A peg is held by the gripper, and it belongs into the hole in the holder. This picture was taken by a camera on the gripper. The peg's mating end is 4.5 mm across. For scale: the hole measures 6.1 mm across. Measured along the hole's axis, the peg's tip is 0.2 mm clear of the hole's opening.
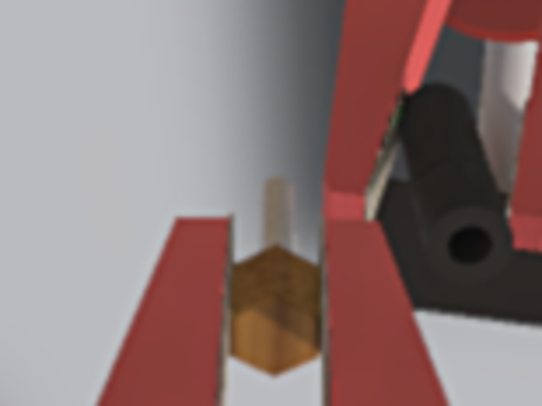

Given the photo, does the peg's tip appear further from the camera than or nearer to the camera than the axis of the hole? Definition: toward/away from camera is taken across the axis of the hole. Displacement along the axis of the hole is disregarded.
Nearer

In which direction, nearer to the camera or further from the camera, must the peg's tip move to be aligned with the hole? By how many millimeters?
13 mm further

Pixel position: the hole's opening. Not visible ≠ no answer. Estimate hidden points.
(469, 245)

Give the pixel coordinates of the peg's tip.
(277, 190)

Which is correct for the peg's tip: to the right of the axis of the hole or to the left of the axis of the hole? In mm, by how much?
24 mm left

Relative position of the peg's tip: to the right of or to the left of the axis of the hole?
Left

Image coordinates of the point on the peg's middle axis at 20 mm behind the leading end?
(275, 274)

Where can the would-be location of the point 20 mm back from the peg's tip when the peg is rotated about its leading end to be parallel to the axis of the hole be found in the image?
(281, 271)

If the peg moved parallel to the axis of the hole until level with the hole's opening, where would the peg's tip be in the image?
(277, 189)

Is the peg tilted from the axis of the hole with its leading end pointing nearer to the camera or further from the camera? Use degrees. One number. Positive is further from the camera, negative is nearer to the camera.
-1

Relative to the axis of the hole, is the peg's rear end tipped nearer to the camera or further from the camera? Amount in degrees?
1 degree further

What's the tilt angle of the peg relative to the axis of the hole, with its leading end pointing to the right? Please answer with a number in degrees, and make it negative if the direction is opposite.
2
